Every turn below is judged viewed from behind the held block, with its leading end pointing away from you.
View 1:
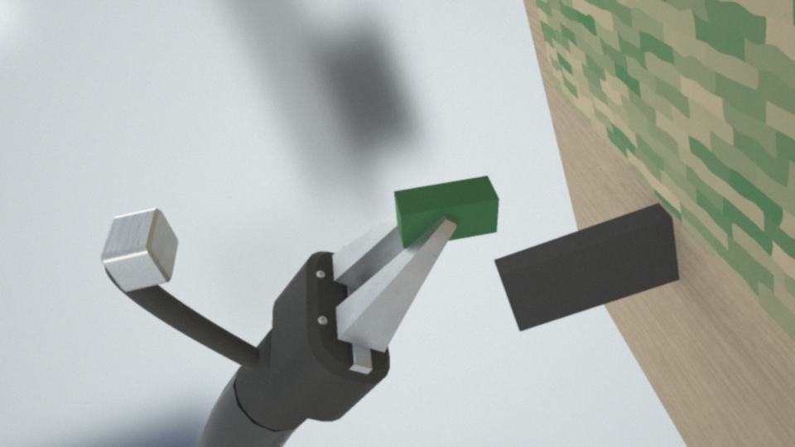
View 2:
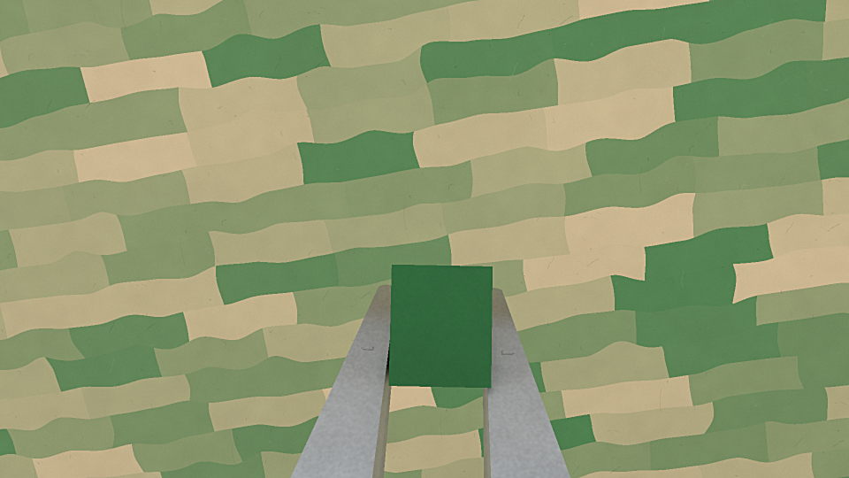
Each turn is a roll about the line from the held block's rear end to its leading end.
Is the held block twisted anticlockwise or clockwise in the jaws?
clockwise

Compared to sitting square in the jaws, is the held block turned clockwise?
yes
